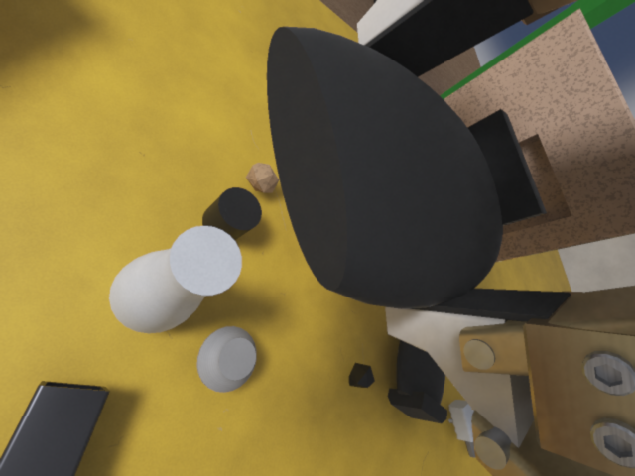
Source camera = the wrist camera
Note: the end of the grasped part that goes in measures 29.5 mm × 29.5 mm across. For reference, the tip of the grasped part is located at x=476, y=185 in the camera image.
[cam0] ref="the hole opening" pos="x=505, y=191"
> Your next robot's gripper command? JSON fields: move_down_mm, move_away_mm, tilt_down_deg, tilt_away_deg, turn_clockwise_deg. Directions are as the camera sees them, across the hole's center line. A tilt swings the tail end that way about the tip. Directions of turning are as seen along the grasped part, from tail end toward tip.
{"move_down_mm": 0.0, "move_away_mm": 0.0, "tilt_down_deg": 0, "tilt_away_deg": 0, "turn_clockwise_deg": 0}
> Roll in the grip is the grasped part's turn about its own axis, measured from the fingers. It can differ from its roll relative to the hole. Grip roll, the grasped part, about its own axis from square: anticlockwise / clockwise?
anticlockwise
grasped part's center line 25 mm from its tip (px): x=439, y=177
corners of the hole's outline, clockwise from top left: x=453, y=172, x=537, y=133, x=571, y=216, x=477, y=241
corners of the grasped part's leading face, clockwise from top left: x=429, y=167, x=506, y=128, x=537, y=208, x=450, y=235
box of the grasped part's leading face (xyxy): [429, 128, 537, 235]
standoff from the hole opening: 28.8 mm
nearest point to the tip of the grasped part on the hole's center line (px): x=476, y=185
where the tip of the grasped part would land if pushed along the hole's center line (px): x=505, y=191
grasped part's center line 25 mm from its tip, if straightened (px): x=439, y=177
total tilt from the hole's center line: 0.2°
